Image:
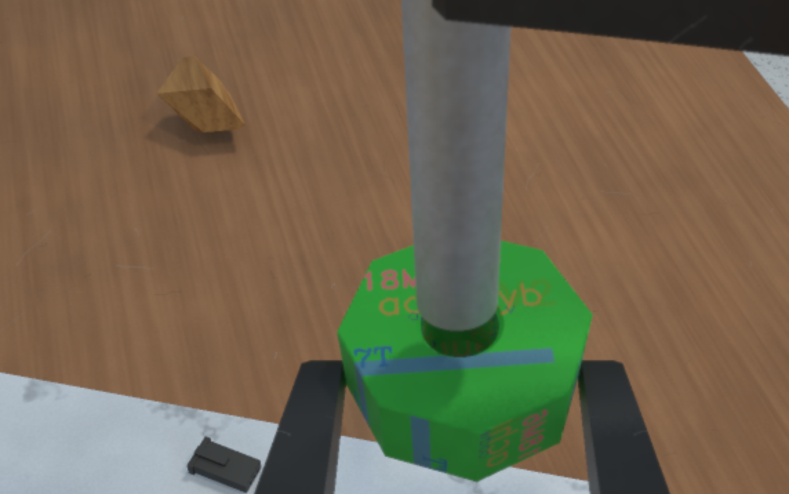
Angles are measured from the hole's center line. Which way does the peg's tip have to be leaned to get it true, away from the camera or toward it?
Away
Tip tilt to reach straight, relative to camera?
7° away from the camera.
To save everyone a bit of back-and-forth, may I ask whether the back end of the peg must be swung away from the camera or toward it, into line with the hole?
Toward
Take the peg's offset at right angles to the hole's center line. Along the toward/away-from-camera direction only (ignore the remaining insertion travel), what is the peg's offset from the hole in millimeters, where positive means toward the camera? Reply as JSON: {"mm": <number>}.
{"mm": 4.2}
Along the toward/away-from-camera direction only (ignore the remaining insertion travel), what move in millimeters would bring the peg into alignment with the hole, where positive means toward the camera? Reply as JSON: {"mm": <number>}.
{"mm": -4.2}
